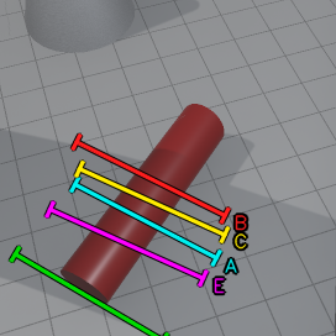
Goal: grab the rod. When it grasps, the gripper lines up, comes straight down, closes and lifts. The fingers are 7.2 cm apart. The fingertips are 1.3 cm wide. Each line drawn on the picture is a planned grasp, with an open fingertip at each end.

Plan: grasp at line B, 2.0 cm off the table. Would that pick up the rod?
No
